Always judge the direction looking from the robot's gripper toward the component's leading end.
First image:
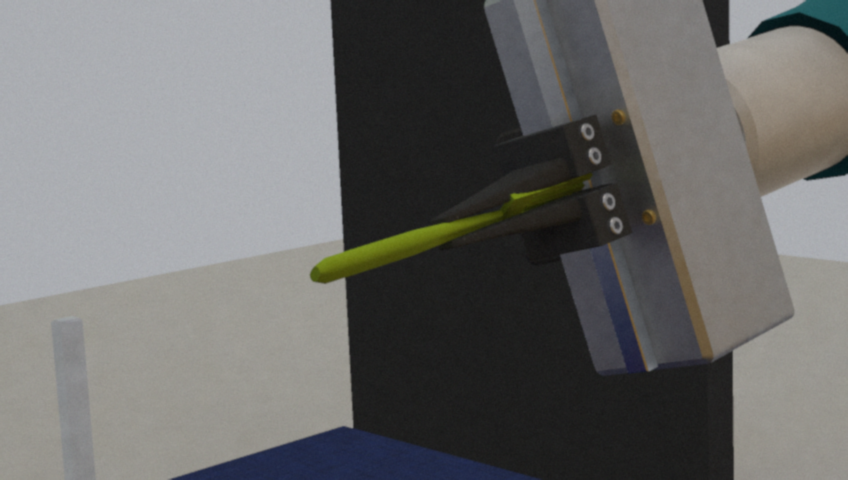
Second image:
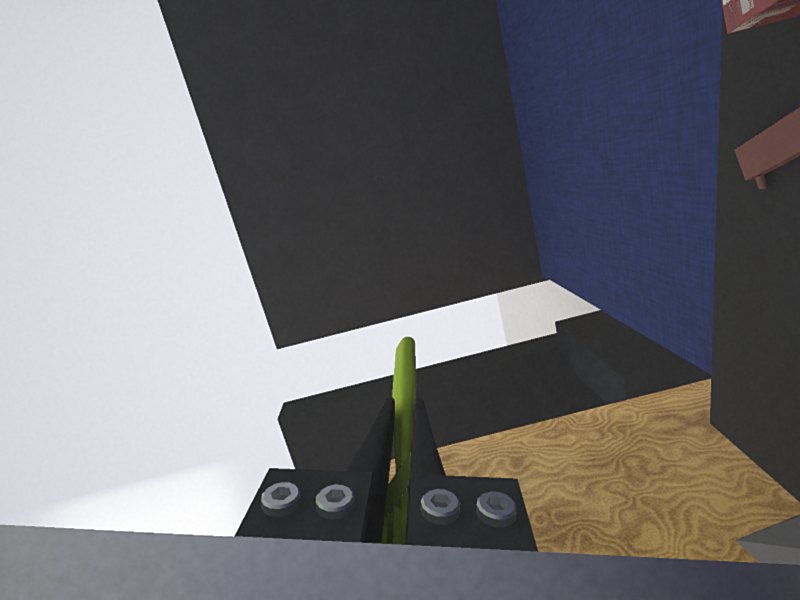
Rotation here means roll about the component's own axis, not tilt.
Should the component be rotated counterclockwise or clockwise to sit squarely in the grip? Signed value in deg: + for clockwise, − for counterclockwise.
-30
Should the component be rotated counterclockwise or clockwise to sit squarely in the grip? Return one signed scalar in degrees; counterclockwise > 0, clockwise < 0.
30
